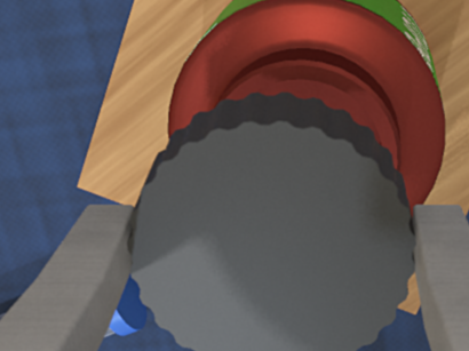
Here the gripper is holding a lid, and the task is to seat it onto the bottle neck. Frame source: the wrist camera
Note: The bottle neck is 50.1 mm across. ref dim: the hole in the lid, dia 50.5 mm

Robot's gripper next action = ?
Tilt the lid's tail end 3.2 deg to the left and 2.0 deg nearer to the camera, pivoting on its leading end. Move the lid 2.4 mm to the right and 3.1 mm further from the camera. Then slide it straight on.
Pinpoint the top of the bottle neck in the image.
[301, 159]
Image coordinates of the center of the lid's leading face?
[276, 219]
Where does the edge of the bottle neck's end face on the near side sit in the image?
[322, 68]
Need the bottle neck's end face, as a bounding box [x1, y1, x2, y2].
[206, 65, 397, 246]
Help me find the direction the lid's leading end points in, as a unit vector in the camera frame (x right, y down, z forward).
[0.00, -0.45, 0.89]
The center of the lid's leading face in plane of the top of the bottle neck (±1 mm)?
No
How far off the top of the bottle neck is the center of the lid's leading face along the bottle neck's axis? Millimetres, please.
46.4 mm
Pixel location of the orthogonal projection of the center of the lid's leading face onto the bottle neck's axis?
[284, 235]
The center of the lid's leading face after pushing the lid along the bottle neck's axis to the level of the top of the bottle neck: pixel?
[294, 146]
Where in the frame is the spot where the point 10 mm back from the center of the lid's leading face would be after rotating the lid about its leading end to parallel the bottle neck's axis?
[271, 240]
